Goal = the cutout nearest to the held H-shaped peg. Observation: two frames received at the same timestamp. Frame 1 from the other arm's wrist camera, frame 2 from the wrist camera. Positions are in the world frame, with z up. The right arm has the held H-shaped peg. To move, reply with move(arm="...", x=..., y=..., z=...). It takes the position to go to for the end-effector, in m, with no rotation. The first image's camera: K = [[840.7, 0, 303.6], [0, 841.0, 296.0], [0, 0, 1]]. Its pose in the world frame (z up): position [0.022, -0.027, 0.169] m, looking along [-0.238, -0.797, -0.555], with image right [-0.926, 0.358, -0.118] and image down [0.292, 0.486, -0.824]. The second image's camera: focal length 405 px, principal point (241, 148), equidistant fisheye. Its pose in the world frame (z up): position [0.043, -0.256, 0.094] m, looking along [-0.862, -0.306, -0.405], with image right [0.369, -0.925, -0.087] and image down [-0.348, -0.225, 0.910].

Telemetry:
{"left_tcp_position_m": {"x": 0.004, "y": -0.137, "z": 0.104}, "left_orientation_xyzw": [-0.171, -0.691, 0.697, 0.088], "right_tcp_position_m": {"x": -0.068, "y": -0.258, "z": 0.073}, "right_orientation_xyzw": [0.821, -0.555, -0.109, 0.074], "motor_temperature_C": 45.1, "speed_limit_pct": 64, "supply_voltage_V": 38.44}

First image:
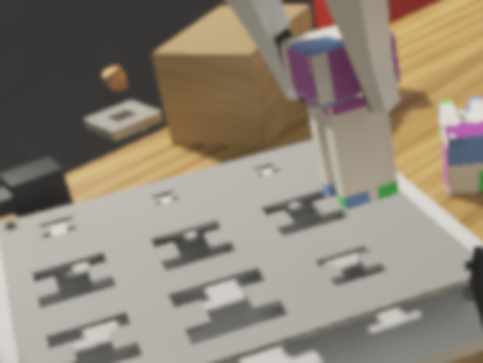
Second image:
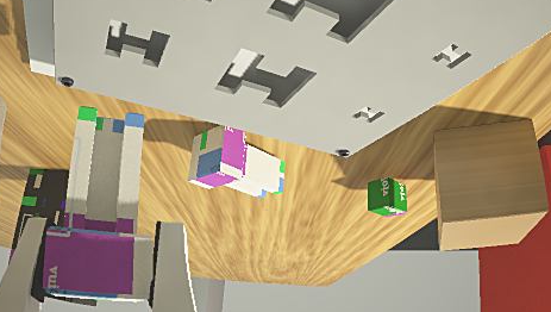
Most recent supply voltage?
38.44 V
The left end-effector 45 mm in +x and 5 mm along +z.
move(arm="left", x=0.049, y=-0.137, z=0.109)
